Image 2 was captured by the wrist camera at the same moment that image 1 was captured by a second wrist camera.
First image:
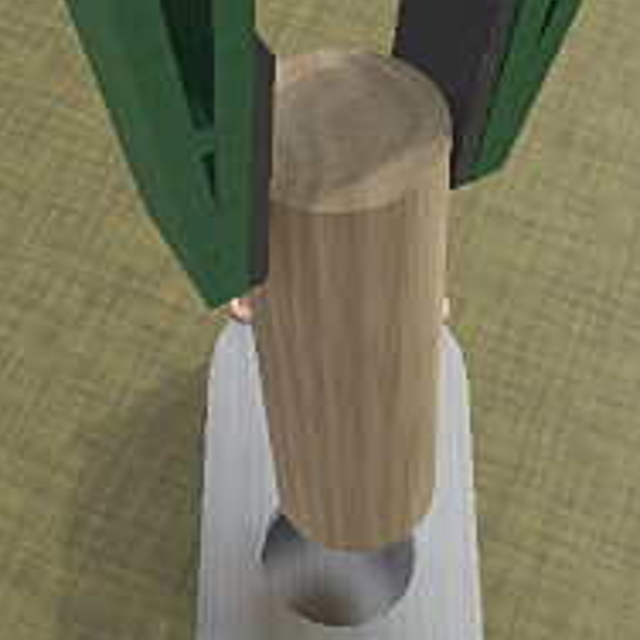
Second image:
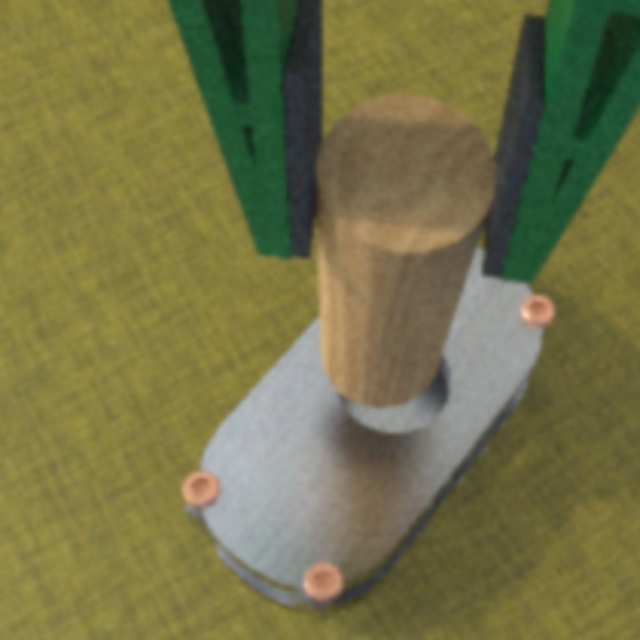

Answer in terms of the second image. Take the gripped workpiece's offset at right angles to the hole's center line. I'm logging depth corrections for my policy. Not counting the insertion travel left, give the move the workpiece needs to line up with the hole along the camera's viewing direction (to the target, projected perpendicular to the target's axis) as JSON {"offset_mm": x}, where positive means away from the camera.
{"offset_mm": 3}

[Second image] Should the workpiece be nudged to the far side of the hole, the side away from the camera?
Yes

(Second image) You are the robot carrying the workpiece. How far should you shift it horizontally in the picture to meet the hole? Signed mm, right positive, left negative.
+3 mm

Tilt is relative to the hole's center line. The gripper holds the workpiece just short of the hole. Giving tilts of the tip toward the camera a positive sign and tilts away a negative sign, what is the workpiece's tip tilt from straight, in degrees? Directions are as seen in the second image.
-9°

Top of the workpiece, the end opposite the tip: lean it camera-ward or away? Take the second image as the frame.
Away

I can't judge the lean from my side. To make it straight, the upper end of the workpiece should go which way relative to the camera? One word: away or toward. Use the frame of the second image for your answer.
away
